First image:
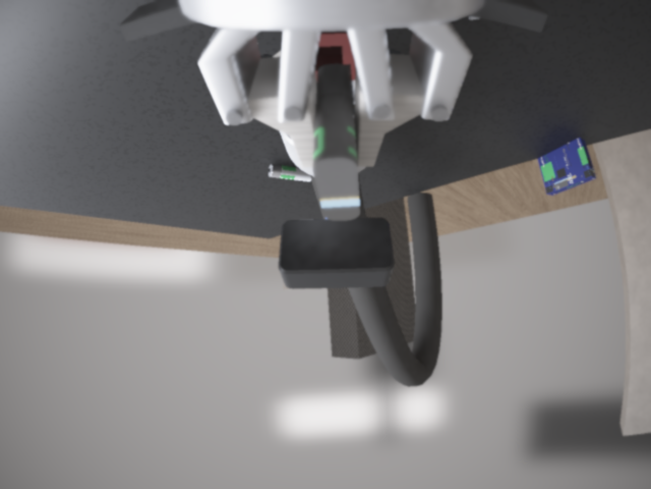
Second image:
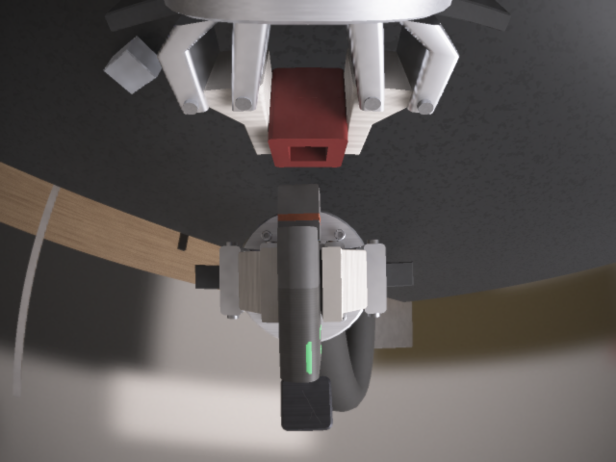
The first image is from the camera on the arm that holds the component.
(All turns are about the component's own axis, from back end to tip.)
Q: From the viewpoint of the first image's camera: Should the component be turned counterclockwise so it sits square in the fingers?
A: no
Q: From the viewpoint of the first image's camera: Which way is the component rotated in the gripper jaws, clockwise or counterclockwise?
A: counterclockwise
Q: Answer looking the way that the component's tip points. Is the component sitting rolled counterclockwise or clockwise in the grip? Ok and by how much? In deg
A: 4.4 degrees counterclockwise
